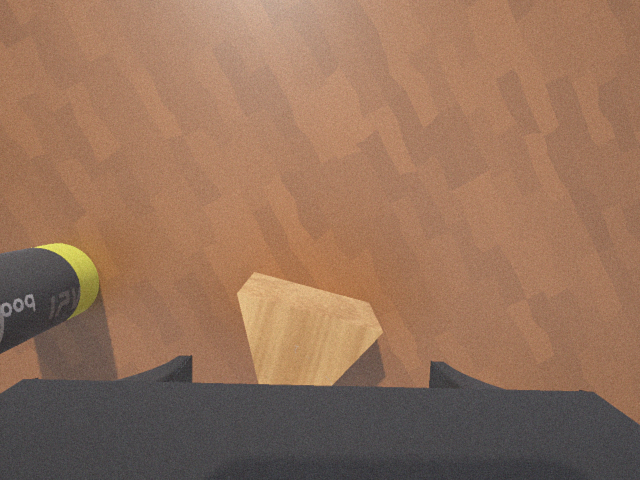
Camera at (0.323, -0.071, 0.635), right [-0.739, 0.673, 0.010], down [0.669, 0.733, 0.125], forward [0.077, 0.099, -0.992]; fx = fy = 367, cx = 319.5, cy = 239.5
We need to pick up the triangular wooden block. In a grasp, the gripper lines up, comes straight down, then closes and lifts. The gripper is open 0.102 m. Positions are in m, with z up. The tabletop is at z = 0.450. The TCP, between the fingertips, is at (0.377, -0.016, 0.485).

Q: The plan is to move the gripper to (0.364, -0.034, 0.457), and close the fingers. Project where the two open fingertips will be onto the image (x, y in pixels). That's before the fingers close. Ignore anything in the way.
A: (205, 301) and (409, 306)

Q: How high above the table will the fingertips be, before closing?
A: 0.007 m

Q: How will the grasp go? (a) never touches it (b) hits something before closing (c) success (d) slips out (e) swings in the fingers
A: c

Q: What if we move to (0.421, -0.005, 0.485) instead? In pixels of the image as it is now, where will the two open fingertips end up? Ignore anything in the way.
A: (139, 453) and (370, 457)

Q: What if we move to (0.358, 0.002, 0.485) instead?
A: (253, 372) and (489, 378)
